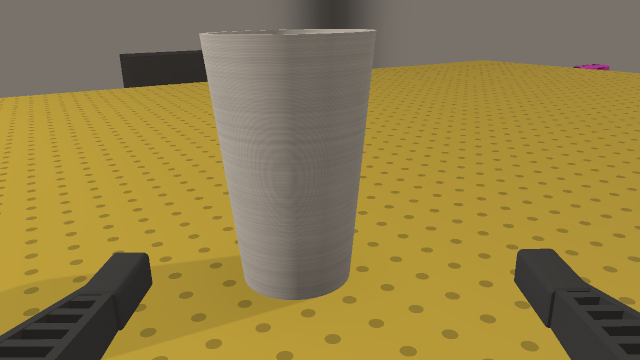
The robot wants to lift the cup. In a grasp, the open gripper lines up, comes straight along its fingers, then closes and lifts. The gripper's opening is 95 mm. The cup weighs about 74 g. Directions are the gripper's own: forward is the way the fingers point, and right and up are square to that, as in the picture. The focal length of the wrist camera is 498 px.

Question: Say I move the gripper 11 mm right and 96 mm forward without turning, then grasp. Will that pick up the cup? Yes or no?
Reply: No
